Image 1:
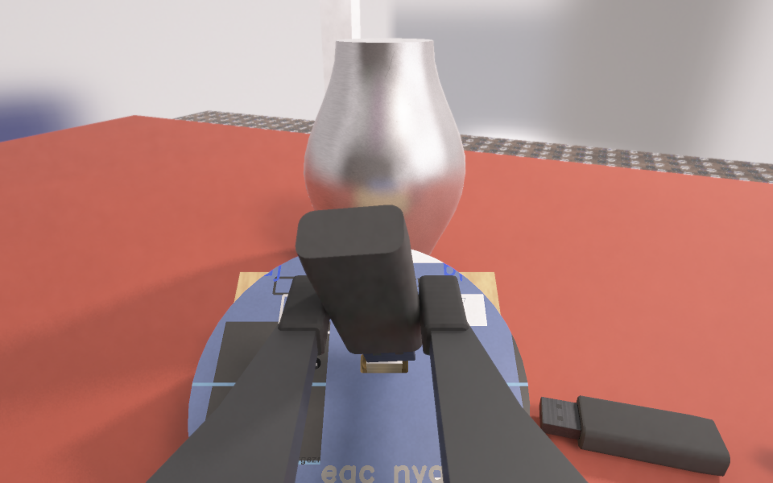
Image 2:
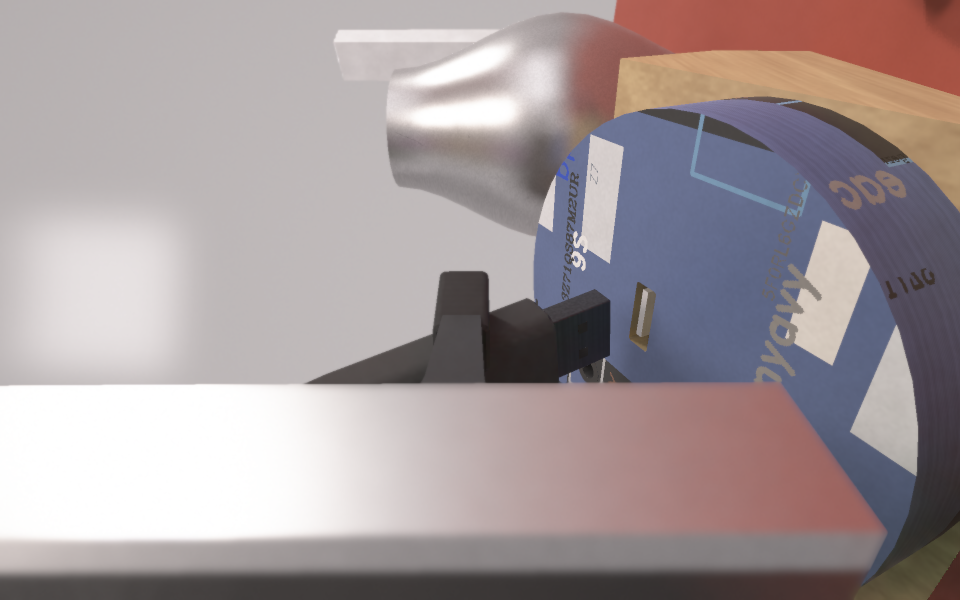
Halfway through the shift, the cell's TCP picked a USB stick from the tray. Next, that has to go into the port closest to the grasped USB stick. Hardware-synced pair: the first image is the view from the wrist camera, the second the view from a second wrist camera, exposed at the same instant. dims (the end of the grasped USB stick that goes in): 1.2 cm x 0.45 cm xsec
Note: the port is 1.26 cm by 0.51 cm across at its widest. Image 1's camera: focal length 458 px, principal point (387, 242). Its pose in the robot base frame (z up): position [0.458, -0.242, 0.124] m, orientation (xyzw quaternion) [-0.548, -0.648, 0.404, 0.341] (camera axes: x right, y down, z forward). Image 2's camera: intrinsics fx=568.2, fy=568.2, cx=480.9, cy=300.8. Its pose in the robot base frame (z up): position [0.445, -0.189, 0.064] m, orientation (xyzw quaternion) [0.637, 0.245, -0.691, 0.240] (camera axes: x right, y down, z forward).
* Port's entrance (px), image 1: (384, 363)
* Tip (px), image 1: (390, 352)
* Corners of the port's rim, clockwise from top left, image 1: (360, 354), (407, 354), (408, 373), (360, 373)
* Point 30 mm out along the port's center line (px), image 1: (383, 315)
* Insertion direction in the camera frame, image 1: [0.00, 0.55, 0.83]
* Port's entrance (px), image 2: (641, 317)
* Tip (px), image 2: (603, 322)
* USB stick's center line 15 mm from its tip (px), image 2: (528, 353)
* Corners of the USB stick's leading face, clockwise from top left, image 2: (595, 287), (611, 299), (610, 356), (596, 343)
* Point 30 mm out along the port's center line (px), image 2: (495, 361)
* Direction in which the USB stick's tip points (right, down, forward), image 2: [0.89, -0.33, 0.30]
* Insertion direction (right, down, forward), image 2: [0.90, -0.23, 0.37]
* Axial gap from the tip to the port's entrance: 0.009 m
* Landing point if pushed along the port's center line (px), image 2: (644, 310)
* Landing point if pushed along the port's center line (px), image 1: (390, 365)
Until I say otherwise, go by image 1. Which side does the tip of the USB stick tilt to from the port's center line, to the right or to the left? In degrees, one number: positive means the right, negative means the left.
7
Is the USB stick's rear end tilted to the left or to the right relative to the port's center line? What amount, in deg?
Left, 7°
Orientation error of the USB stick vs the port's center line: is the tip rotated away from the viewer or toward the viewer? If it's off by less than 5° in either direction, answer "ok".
ok
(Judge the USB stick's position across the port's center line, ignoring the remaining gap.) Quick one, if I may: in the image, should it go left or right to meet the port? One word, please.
left
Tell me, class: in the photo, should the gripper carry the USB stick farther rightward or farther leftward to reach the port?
It should carry it farther leftward.
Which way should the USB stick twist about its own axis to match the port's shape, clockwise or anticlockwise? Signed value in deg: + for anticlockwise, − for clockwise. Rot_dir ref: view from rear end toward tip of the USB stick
0
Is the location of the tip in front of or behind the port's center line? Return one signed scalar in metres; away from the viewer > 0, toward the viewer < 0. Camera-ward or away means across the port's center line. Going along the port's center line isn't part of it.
0.000
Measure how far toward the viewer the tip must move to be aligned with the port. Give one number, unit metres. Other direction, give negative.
0.000
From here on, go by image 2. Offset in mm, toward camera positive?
1 mm
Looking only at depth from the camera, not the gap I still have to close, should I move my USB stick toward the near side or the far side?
Toward the far side.
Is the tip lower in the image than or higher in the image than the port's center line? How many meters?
Higher, 0.001 m
